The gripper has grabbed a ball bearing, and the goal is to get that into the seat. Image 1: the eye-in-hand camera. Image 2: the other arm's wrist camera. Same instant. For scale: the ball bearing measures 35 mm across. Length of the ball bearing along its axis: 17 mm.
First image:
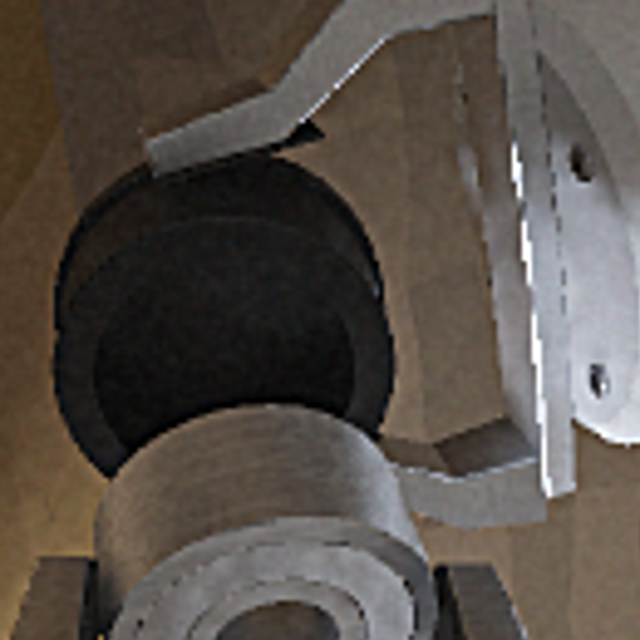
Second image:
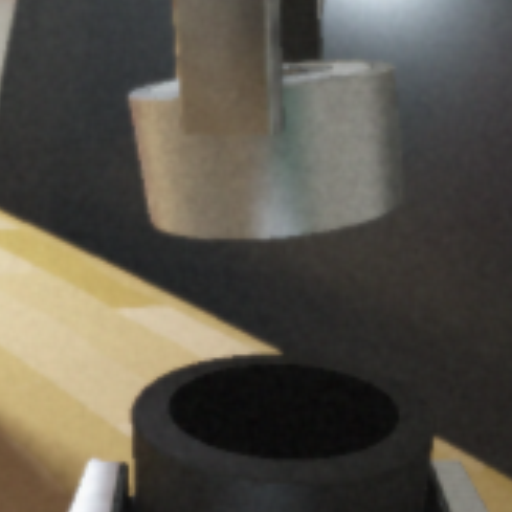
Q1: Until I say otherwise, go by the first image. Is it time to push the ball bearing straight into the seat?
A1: No. Swing the ball bearing's rear end 7° left and 6° closer to the camera, pivoting on its leading end. Shift the ball bearing 1.3 mm left and 1.7 mm closer to the camera. Then push it straight in.
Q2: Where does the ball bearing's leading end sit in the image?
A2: [247, 530]
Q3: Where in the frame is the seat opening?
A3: [225, 378]
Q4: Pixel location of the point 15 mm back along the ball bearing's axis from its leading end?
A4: [271, 628]
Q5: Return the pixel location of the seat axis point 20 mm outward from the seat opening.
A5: [231, 462]
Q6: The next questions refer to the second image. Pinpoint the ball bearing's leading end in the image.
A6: [276, 199]
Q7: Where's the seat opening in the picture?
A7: [283, 405]
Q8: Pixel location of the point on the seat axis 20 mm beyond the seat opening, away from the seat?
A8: [288, 276]
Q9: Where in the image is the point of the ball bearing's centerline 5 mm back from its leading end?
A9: [272, 164]
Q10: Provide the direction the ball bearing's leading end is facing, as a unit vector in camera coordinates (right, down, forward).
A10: [0.17, 0.87, 0.47]
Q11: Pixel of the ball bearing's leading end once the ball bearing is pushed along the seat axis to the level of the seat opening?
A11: [272, 408]
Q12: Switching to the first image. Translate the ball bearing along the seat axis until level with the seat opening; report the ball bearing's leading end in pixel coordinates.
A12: [235, 389]
